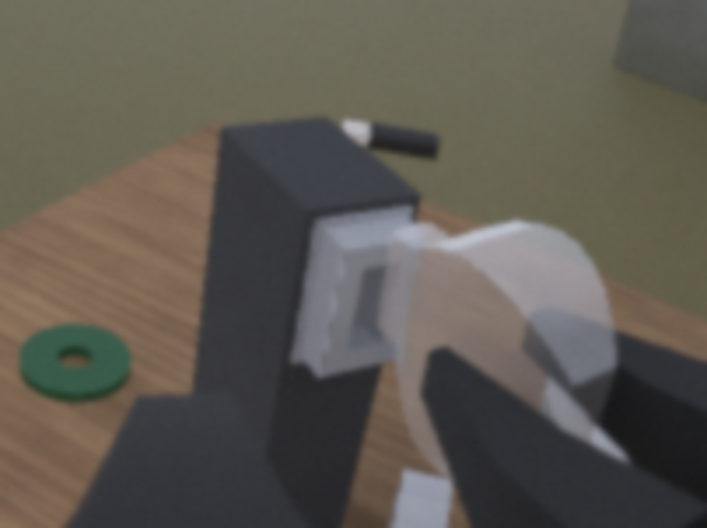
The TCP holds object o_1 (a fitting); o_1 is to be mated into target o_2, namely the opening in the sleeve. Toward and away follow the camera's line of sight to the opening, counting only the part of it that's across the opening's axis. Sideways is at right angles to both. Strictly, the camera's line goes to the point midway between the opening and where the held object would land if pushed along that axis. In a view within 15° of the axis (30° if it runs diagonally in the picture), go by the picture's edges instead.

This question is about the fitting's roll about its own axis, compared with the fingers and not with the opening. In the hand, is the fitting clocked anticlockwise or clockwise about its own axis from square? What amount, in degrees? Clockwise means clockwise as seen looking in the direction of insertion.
0°

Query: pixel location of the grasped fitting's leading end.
(401, 273)

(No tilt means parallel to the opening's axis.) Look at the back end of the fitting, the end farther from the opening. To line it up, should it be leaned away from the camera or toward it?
Toward it

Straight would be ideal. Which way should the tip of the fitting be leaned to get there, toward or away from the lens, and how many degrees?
Away from the lens, 3°

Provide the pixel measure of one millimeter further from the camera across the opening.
2.6

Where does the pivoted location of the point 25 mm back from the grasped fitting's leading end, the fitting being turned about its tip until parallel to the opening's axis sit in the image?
(469, 340)

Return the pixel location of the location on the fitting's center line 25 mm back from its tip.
(477, 337)

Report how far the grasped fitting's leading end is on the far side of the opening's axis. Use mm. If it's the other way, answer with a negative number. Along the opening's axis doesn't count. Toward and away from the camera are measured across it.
-29

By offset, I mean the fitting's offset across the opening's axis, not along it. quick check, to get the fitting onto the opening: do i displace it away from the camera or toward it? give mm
away from the camera, 29 mm

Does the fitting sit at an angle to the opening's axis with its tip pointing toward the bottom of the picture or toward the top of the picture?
Down

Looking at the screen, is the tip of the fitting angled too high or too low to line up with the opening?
Too low

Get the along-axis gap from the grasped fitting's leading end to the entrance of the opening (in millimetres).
24

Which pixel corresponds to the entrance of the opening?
(372, 308)
